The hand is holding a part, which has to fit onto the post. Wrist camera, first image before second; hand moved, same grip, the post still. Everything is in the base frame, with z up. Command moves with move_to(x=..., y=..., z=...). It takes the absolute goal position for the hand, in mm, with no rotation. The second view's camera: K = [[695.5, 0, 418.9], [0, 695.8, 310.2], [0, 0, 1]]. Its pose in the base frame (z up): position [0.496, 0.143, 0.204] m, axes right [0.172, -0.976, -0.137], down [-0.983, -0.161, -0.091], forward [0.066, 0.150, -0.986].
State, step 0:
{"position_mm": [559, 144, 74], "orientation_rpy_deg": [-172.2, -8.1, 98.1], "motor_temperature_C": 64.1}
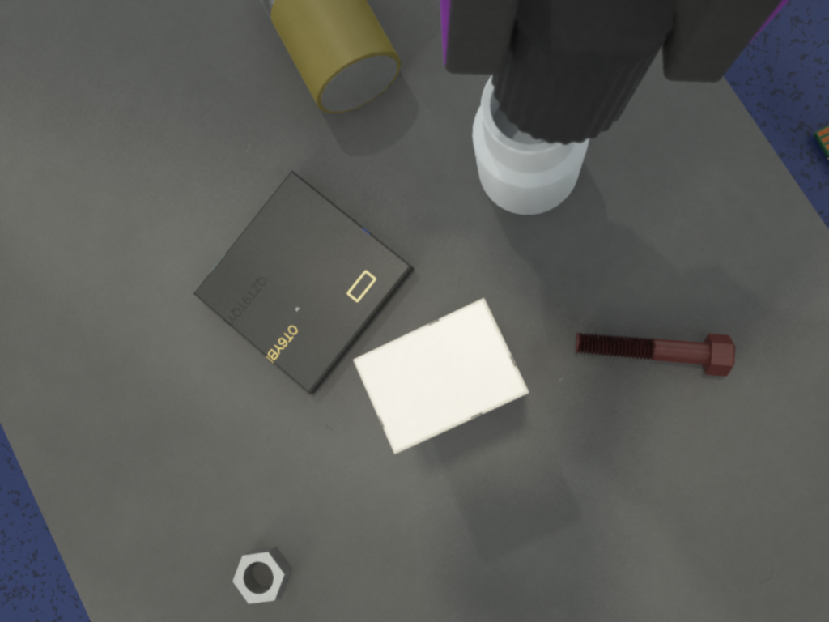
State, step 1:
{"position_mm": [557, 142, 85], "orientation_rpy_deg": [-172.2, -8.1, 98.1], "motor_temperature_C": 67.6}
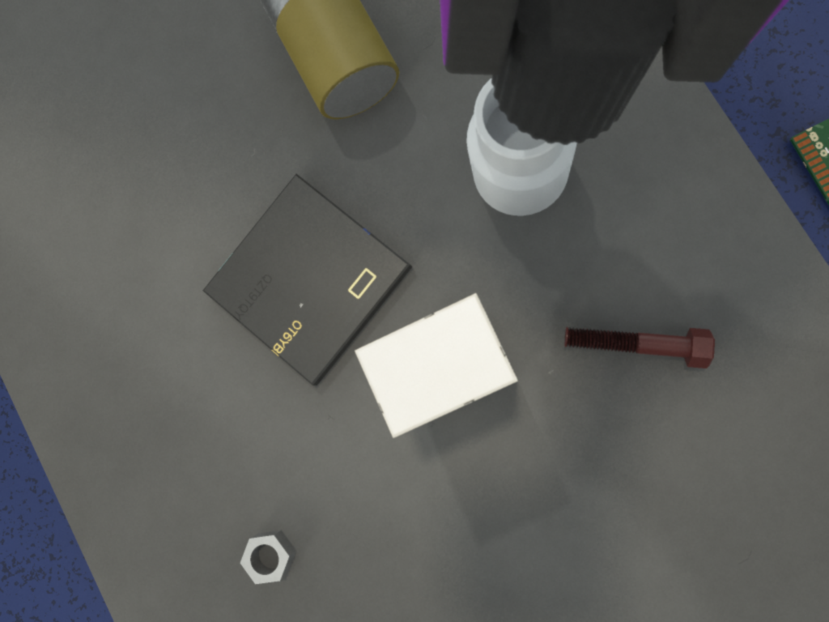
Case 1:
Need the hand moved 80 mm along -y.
move_to(x=557, y=62, z=85)
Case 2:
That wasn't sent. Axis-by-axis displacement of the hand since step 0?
[-2, -2, 11]
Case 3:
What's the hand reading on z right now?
85
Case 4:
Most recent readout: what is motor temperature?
67.6 C
